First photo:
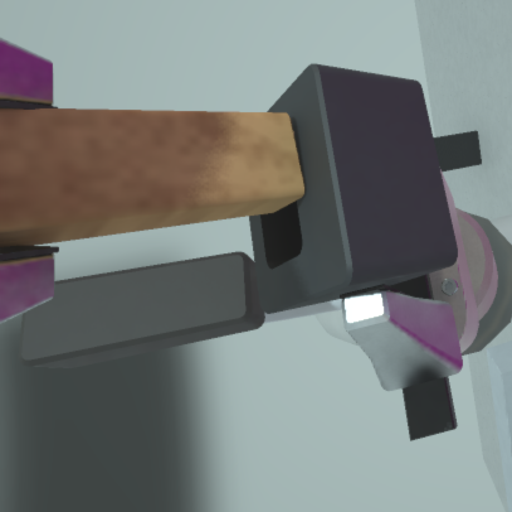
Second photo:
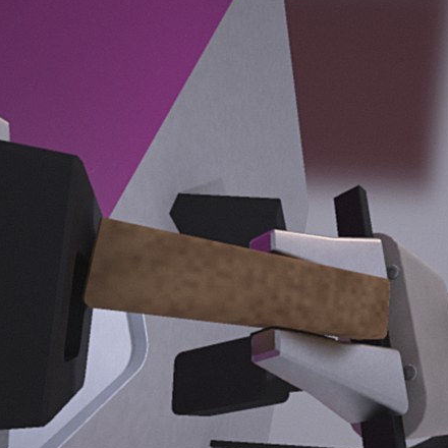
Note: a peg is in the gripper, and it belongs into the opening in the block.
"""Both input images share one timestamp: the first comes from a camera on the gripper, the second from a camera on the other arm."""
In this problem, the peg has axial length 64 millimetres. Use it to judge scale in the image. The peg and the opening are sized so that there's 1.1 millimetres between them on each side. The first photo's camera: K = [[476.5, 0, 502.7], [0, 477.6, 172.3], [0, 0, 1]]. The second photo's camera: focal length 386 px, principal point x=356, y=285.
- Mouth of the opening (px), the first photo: x=278, y=217
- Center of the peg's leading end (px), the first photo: x=280, y=164
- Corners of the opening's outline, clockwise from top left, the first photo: x=256, y=187, x=290, y=157, x=304, y=252, x=267, y=271
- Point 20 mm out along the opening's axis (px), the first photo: x=152, y=226
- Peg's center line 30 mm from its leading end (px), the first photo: x=65, y=178
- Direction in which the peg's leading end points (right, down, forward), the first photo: [0.65, -0.08, 0.76]
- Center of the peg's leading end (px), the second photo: x=94, y=264
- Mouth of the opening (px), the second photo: x=78, y=307
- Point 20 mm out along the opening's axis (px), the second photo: x=201, y=313
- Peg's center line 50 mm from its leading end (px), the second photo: x=327, y=302
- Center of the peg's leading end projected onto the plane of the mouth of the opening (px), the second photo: x=88, y=264
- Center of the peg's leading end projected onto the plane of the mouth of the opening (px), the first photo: x=285, y=164

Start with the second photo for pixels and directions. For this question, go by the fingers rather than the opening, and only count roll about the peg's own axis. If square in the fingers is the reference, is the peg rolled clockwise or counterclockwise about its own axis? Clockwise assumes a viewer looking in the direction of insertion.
Counterclockwise

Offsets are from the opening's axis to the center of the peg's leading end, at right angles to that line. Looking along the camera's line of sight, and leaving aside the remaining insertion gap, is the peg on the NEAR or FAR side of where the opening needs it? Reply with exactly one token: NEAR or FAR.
FAR

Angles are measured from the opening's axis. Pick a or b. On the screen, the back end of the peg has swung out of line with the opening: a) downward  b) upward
a

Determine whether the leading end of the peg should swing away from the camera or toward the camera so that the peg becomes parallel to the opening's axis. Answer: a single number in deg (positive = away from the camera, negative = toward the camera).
1

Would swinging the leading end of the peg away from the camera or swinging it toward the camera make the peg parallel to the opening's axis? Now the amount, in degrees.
Away, 1 degree

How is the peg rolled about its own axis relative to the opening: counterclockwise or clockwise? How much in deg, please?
Clockwise, 3 degrees

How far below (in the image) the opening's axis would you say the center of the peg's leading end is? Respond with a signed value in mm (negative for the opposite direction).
-7.9

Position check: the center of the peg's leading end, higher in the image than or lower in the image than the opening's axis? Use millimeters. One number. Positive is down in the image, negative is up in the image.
-7.9

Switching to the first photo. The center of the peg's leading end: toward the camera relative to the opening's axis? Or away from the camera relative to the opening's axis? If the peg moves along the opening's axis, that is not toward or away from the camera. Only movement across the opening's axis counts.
Toward
